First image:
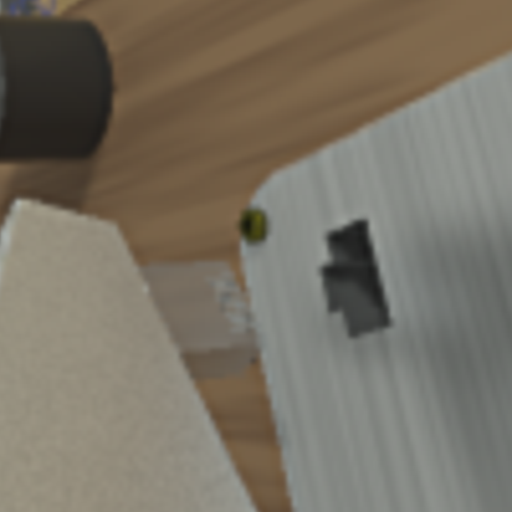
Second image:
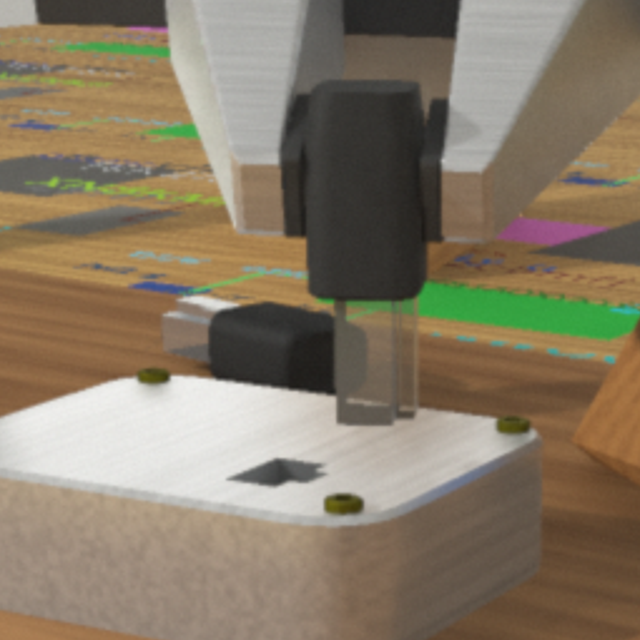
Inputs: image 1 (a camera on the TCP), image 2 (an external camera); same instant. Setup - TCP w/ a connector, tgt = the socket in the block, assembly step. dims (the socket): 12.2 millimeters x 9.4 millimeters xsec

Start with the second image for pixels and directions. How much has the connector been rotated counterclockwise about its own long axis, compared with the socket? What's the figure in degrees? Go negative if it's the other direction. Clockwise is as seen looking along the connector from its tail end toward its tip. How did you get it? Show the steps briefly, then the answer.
Across its tip, its midline runs from [332, 414] to [407, 415]
Matched to the socket, that would run from [337, 410] to [402, 418]
So it's rolled about 23° counterclockwise
Final answer: 23
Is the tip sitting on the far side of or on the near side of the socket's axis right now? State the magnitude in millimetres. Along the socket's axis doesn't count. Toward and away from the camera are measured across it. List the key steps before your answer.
The second image: tip at [370, 414], socket at [276, 472]
The first image: tip at [235, 317], socket at [357, 278]
Let g be the gap along the axis, d the offset away from the second image's camera, and s the offset to the right in the second image
s ≈ 11.1 mm
In the second image it looks 6.7 mm out along the axis: 0.97 g + 0.26 d - 0.01 s = 6.7
In the first image it looks 3.4 mm across the axis (down is positive): 0.75 d + 0.66 s = 3.4
Solving: g = 8.4 mm, d = -5.2 mm
Final answer: Near side, 5.2 mm
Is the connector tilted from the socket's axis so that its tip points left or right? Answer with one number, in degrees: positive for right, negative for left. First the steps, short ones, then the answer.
Tip at [370, 414]
30 mm back along its center line: [367, 158]
If it were straight, that would be at [370, 159]
The difference has a component of 2.9 px left
At about 8.81 px/mm, that's 2.9 / 8.81 = 0.3 mm
Its tail end leans asin(0.3 / 30) = 1° that way, so its tip points right
Final answer: 1
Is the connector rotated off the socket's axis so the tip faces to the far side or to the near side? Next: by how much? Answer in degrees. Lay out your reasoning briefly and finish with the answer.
Tip at [370, 414]
30 mm back along its center line: [367, 158]
If it were straight, that would be at [370, 159]
The difference has a component of 0.3 px to the far side
At about 1.21 px/mm, that's 0.3 / 1.21 = 0.2 mm
Its tail end leans asin(0.2 / 30) = 0° that way
Final answer: 0°
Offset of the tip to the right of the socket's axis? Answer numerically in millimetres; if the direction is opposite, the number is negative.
11.1
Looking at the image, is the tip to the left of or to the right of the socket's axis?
Right
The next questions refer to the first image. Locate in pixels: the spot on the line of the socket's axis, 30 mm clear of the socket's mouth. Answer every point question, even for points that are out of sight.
[127, 295]
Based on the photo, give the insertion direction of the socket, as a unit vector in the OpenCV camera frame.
[0.88, -0.01, 0.47]
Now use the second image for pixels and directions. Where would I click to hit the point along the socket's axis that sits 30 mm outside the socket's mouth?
[273, 224]
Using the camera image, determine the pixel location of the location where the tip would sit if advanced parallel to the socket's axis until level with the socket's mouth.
[370, 483]
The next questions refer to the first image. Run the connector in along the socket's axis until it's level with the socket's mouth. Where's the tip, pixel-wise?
[292, 312]
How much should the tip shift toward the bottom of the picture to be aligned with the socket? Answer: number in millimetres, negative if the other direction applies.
-3.2
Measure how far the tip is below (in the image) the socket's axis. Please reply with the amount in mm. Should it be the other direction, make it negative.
3.2
